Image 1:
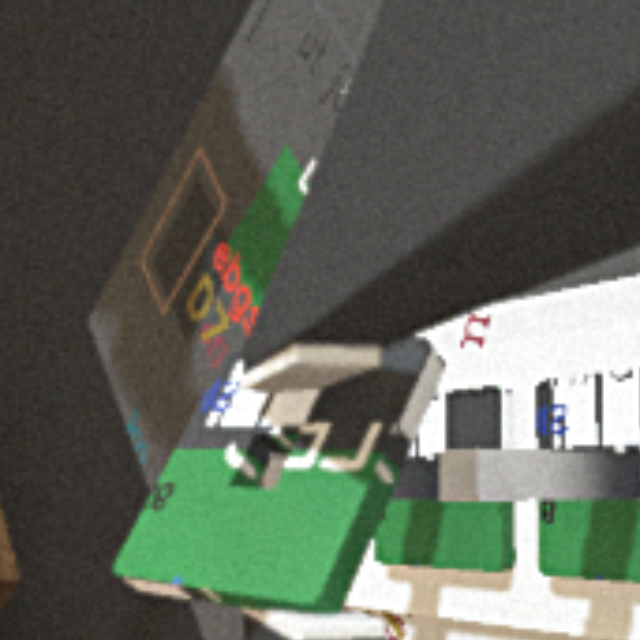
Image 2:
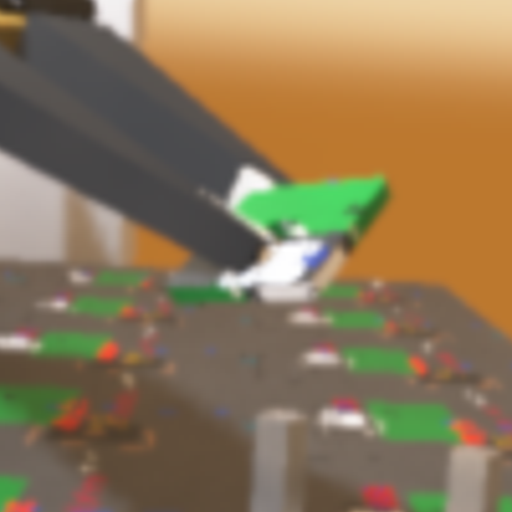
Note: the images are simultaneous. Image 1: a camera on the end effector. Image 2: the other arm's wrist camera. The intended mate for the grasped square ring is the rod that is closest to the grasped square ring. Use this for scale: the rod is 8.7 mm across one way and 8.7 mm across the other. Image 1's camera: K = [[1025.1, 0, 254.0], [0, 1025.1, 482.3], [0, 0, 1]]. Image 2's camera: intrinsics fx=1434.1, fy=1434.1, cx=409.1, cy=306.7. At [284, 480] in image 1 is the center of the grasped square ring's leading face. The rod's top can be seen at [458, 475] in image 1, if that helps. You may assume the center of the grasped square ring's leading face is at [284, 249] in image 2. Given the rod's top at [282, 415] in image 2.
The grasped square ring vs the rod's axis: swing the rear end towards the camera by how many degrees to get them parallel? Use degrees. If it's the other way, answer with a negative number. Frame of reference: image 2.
-24
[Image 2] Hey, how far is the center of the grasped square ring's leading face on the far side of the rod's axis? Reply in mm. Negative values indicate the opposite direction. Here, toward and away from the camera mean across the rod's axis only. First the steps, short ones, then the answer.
Image 2: leading end at [284, 249], rod at [282, 415]
Image 1: leading end at [284, 480], rod at [458, 475]
Let g be the gap along the axis, d the offset away from image 2's camera, and s the offset to the right in image 2
s ≈ -1.8 mm
In image 2 it looks 38.1 mm out along the axis: 0.98 g + 0.2 d = 38.1
In image 1 it looks 0.8 mm across the axis (down is positive): 0.82 d + 0.57 s = 0.8
Solving: g = 38.4 mm, d = 2.2 mm
=> 2.2
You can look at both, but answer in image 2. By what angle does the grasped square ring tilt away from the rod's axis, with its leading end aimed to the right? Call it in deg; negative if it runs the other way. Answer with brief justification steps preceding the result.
Leading end at [284, 249]
10 mm back along its center line: [268, 213]
If it were straight, that would be at [287, 206]
The difference has a component of 18.8 px to the left
At about 4.39 px/mm, that's 18.8 / 4.39 = 4.3 mm
Its rear end leans asin(4.3 / 10) = 25° that way, so its leading end points to the right
=> 25
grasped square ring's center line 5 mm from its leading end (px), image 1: [263, 460]
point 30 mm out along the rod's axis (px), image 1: [318, 474]
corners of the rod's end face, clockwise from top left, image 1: [438, 450], [477, 448], [478, 501], [439, 501]
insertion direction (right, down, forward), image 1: [0.81, 0.00, 0.58]
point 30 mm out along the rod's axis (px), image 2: [290, 287]
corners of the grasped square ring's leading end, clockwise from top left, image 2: [256, 206], [395, 194], [317, 299], [172, 305]
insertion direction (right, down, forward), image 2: [-0.07, 0.99, 0.12]
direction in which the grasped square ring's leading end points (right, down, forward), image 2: [0.34, 0.80, 0.50]
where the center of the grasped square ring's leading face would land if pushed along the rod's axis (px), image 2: [275, 413]
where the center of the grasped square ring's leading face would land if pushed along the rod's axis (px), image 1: [470, 480]
